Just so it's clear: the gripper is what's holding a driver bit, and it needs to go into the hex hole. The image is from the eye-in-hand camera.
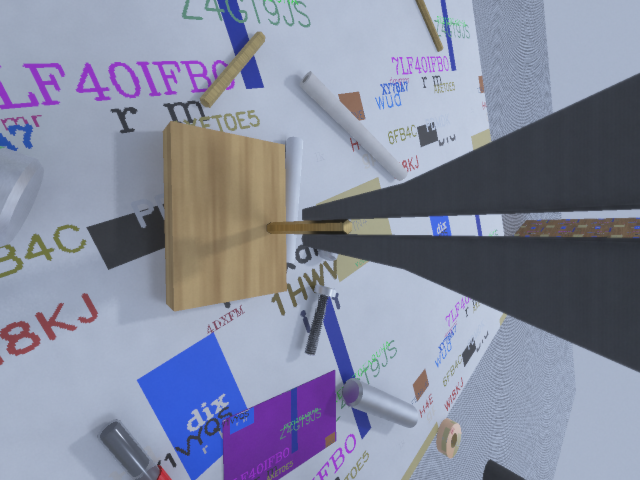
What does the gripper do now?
It's lined up and straight, so slide it straight in.

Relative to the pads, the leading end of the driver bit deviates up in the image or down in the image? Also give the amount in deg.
0°
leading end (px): (271, 228)
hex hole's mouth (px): (271, 228)
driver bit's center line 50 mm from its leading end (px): (330, 227)
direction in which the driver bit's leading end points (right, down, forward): [-0.63, 0.00, 0.77]
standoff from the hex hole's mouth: 0 mm
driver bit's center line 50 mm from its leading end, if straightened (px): (330, 227)
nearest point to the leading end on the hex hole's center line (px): (271, 228)
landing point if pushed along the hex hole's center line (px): (271, 228)
